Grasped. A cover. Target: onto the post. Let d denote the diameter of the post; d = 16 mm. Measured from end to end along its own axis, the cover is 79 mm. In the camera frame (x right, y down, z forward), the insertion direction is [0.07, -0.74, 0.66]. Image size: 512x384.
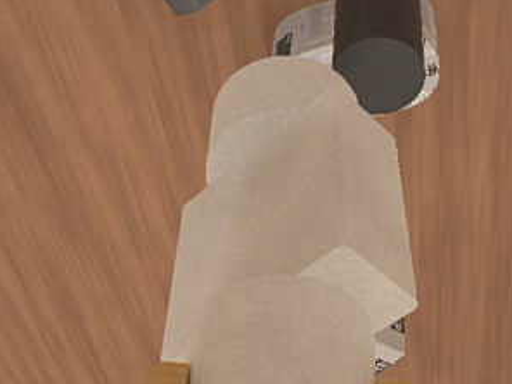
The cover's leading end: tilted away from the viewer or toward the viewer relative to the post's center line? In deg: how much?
5° away
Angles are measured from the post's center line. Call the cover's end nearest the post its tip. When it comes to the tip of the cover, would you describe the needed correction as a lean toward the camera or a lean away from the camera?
Toward
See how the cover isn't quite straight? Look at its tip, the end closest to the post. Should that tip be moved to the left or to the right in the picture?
Right
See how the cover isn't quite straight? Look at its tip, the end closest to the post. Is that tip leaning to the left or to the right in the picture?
Left
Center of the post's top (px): (378, 77)
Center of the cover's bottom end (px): (286, 120)
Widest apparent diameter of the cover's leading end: 147 px
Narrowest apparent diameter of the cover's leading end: 123 px
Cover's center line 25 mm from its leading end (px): (284, 220)
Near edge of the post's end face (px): (381, 37)
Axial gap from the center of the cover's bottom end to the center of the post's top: 12.5 mm
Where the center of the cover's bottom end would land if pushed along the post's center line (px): (291, 74)
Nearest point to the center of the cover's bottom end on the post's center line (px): (378, 124)
